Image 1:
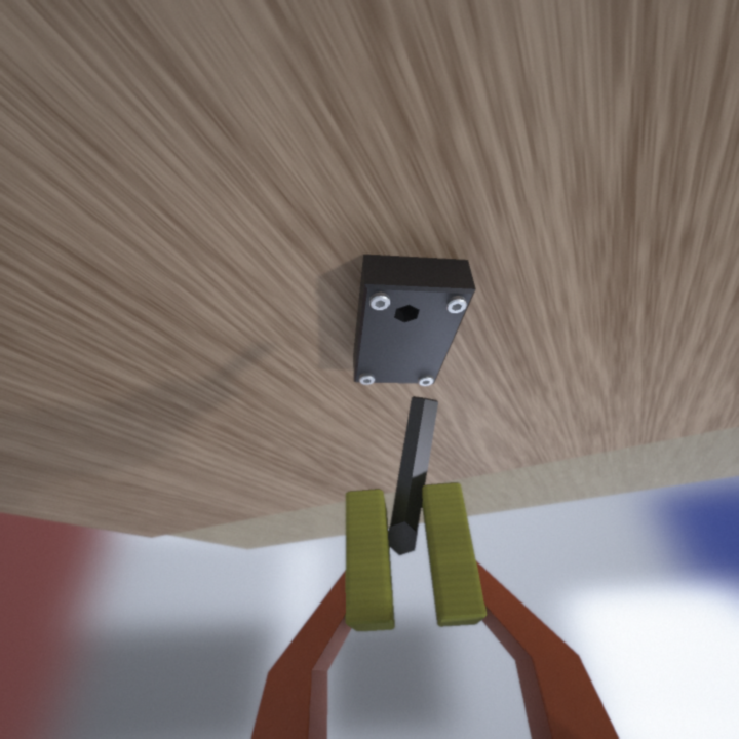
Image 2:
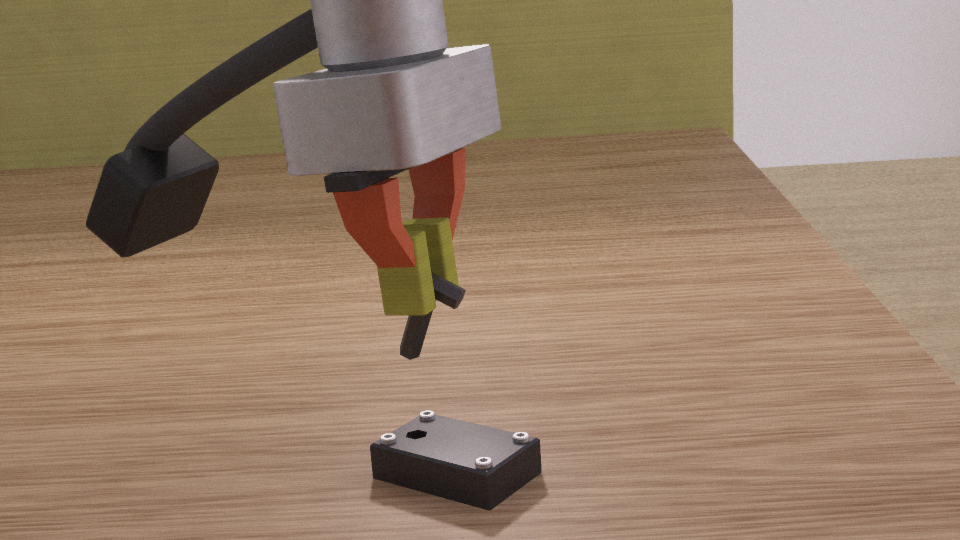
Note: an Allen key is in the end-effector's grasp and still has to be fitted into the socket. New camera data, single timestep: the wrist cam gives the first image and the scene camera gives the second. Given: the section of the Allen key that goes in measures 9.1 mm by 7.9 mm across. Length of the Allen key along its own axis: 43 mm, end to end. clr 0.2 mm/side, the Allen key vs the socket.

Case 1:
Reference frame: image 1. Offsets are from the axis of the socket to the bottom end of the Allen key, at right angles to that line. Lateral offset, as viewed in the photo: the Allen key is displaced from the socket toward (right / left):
Right

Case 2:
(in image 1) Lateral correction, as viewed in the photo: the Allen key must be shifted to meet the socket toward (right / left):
Left
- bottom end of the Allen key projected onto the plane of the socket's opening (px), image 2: (416, 431)
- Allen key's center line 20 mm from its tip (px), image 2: (419, 318)
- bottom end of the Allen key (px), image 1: (425, 398)
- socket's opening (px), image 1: (406, 313)

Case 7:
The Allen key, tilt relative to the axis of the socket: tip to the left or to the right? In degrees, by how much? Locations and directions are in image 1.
right, 16.4 degrees
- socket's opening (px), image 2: (416, 434)
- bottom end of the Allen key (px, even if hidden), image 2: (409, 352)

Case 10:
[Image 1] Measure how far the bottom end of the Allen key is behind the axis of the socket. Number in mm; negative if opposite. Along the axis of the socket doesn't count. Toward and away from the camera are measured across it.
-1.2

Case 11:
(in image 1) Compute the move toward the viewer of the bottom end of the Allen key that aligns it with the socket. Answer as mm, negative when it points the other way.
-1.2
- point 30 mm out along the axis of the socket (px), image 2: (410, 366)
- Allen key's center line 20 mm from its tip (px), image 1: (413, 466)
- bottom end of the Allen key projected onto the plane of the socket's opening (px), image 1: (413, 310)
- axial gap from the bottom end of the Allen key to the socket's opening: 34.9 mm

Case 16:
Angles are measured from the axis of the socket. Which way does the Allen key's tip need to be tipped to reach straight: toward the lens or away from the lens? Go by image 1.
Away from the lens, by 25.4°.

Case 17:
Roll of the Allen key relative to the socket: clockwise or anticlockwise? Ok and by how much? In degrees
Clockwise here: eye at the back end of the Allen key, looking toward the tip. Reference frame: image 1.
anticlockwise, 11.3 degrees
